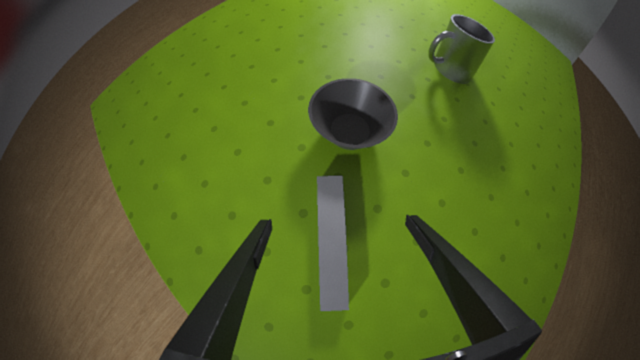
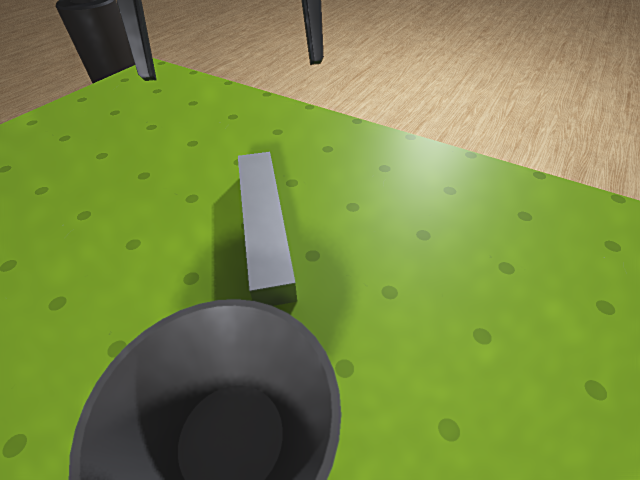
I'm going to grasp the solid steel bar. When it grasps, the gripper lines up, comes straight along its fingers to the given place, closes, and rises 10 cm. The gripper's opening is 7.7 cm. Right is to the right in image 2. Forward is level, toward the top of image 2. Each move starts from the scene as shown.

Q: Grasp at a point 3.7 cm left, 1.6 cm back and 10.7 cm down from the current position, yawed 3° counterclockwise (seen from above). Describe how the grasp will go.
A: A finger hits the solid steel bar on the way in.

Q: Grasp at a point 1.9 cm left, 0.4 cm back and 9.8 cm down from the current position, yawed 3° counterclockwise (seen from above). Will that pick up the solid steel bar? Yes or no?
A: Yes

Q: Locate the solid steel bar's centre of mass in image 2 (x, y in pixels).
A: (263, 218)

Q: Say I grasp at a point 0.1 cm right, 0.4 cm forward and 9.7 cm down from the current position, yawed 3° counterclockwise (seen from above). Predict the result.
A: It's held firmly, and lifts cleanly.

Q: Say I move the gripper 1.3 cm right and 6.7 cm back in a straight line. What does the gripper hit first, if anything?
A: Nothing

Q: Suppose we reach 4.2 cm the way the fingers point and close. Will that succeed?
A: No

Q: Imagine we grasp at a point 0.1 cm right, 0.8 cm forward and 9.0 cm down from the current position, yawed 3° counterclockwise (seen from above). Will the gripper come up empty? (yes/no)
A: yes

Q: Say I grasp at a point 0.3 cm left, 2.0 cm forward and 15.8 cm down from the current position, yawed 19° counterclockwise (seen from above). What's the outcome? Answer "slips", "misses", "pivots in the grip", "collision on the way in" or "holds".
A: collision on the way in

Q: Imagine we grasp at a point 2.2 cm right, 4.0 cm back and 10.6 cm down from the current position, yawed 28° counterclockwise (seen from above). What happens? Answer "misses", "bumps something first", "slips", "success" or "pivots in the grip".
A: pivots in the grip

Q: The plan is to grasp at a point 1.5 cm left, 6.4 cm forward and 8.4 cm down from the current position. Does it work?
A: No.
